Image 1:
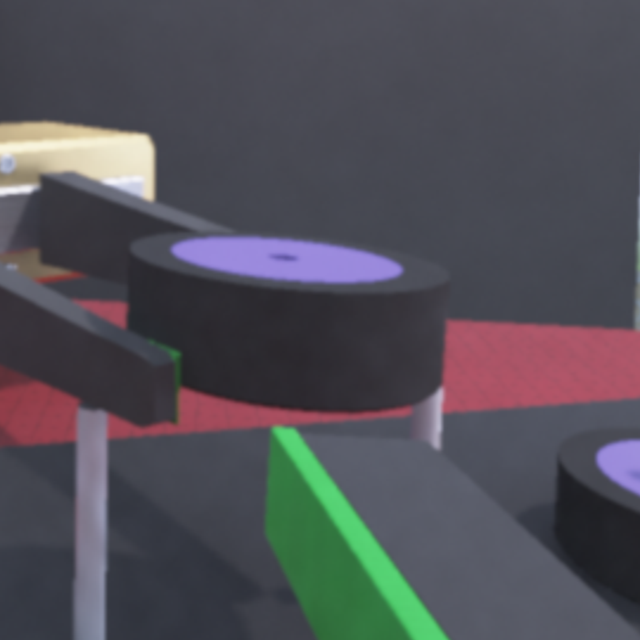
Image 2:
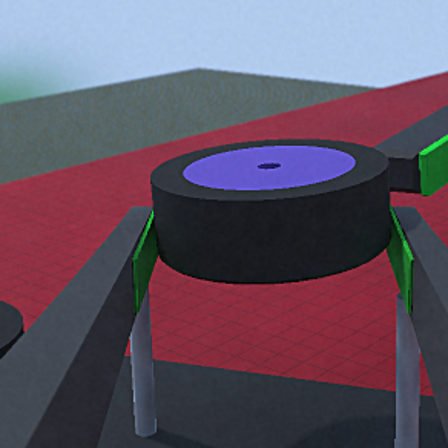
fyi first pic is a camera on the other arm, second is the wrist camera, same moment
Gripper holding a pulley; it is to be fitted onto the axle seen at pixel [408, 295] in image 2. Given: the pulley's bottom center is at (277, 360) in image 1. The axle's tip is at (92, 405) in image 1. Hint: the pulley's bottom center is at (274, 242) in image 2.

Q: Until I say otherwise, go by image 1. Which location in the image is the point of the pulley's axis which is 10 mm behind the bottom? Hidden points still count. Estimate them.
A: (281, 296)
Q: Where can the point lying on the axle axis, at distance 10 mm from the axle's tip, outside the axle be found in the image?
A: (93, 340)
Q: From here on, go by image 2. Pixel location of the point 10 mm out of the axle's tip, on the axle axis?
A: (409, 245)
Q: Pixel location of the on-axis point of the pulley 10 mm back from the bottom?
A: (271, 195)
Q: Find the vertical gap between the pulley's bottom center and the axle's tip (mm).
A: 6.6
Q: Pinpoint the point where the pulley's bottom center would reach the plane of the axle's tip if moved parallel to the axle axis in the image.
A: (275, 274)
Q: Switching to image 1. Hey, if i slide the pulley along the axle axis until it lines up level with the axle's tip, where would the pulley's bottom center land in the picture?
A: (276, 403)
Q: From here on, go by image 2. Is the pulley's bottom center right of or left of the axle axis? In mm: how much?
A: 26.0 mm left
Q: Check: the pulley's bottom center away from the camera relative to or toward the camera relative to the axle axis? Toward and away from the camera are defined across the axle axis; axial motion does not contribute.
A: away
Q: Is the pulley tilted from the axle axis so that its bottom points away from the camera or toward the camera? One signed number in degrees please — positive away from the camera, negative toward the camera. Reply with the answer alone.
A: 0
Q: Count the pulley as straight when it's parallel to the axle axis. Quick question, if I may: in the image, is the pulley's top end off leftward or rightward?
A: It is off 2° leftward.
